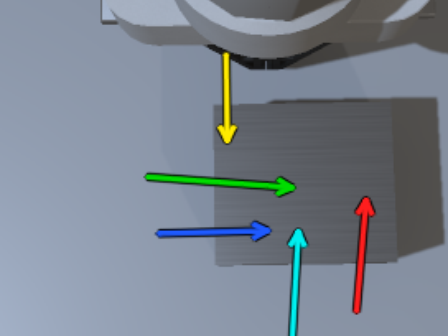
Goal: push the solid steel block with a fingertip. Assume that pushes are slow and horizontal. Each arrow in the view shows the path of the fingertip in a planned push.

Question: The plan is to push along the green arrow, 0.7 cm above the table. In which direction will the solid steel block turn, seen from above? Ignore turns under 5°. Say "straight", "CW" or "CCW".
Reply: straight
